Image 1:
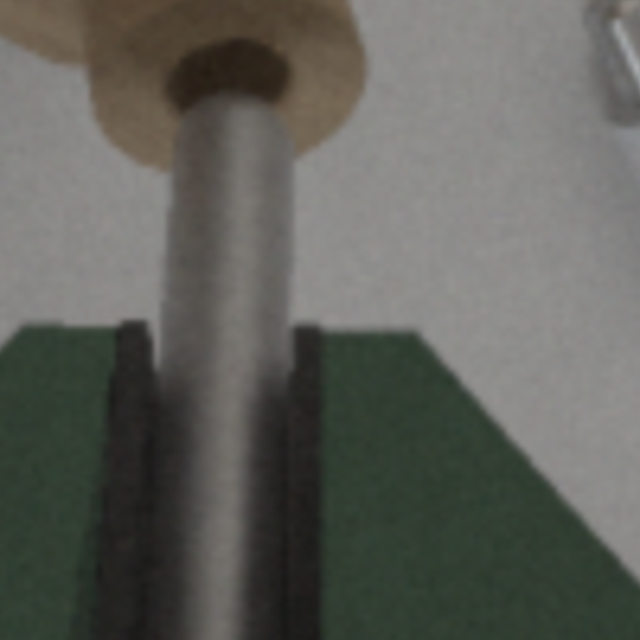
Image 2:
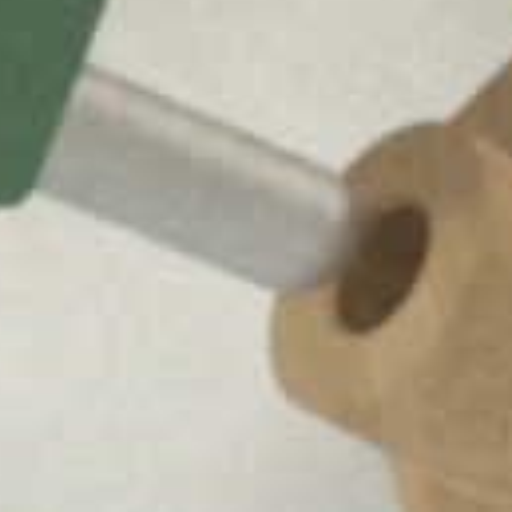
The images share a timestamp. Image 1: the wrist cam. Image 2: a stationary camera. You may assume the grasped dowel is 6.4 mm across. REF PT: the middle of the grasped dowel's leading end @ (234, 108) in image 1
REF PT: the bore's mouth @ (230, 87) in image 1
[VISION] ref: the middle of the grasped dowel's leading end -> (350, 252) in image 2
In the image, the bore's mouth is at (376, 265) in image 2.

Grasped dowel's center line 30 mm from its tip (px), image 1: (216, 580)
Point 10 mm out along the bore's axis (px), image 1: (261, 220)
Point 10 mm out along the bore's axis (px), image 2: (214, 179)
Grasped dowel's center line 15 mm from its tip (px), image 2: (70, 130)
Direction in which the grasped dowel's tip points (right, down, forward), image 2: [0.78, 0.41, 0.47]
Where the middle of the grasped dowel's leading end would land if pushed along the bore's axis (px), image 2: (376, 265)
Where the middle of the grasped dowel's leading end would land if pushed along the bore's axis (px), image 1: (230, 87)
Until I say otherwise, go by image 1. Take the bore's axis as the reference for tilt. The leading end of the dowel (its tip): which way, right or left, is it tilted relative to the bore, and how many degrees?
Right, 11.0°
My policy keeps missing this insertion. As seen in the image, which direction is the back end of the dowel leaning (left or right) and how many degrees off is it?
Left, 11.0 degrees
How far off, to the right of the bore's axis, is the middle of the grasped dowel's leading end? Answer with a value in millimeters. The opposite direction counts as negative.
0.0
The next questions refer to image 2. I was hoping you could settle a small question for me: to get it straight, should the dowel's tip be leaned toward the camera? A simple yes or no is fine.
No
